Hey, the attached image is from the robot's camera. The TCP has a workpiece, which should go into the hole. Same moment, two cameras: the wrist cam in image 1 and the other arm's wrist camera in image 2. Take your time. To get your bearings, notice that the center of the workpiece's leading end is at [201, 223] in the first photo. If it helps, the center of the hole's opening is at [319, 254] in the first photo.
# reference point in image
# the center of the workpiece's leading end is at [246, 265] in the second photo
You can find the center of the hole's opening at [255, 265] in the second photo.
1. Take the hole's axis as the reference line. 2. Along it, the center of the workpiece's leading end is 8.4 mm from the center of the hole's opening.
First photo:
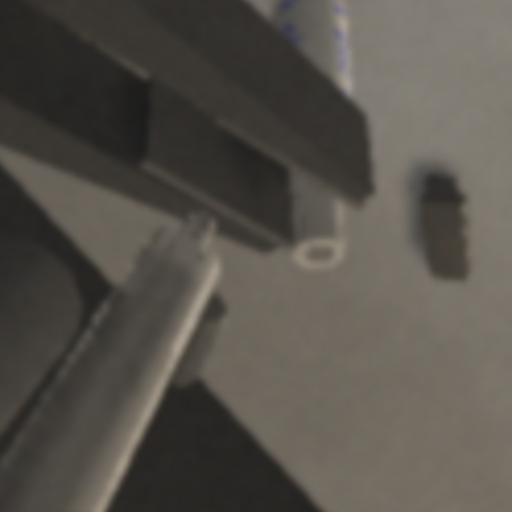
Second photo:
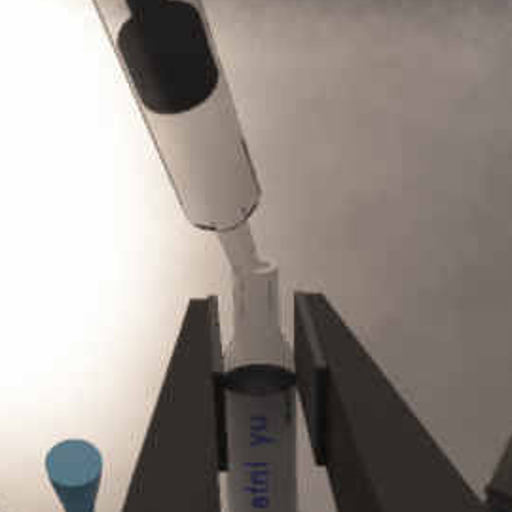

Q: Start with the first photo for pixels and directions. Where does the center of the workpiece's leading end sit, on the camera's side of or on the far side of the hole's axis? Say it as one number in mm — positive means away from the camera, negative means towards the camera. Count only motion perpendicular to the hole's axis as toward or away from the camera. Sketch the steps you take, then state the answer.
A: The first photo: tip at [201, 223], hole at [319, 254]
The second photo: tip at [246, 265], hole at [255, 265]
Let g be the gap along the axis, d the offset away from the first photo's camera, and s the offset to the right in the first photo
s ≈ -15.3 mm
In the first photo it looks -4.8 mm out along the axis: 0.83 g + 0.55 d + 0.03 s = -4.8
In the second photo it looks -1.1 mm across the axis (right is positive): 0.63 d - 0.78 s = -1.1
Solving: g = 8.5 mm, d = -20.7 mm
=> -20.7

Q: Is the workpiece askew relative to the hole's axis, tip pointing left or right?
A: Right

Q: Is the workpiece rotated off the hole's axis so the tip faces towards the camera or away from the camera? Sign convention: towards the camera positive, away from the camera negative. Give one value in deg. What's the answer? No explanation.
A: -33
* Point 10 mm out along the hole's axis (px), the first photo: [322, 316]
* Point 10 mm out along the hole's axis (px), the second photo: [253, 198]
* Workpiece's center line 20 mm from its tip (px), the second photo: [201, 145]
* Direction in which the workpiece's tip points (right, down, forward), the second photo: [0.22, 0.42, 0.88]
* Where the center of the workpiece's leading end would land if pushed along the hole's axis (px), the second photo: [248, 329]
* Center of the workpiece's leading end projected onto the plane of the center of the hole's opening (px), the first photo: [203, 168]

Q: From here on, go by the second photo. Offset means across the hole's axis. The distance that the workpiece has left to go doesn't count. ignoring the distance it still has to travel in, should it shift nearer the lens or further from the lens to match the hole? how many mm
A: further from the lens, 25.6 mm
